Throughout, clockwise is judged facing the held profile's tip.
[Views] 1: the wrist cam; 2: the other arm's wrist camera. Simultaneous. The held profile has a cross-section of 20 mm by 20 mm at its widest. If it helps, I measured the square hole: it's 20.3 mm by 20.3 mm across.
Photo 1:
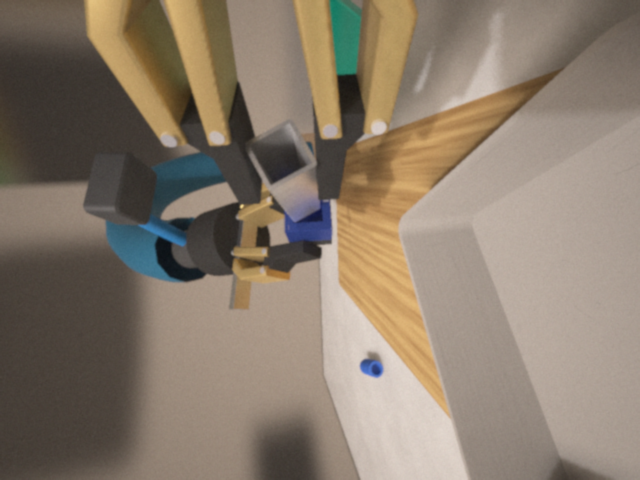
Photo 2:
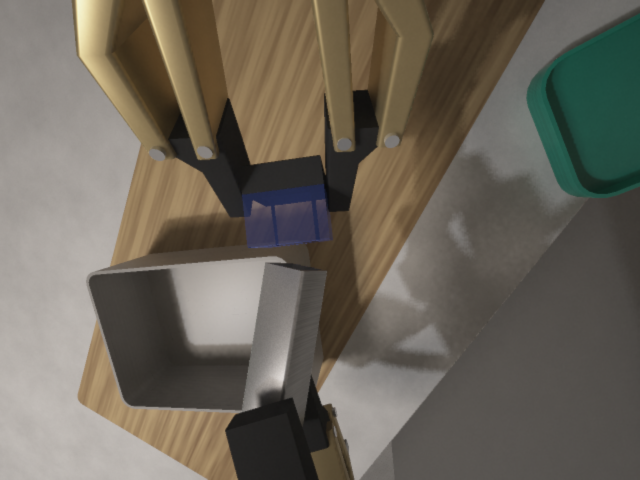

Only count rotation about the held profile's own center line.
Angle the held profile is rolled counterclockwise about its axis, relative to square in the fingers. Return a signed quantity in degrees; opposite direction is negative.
-26

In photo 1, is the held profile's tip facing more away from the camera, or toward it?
away
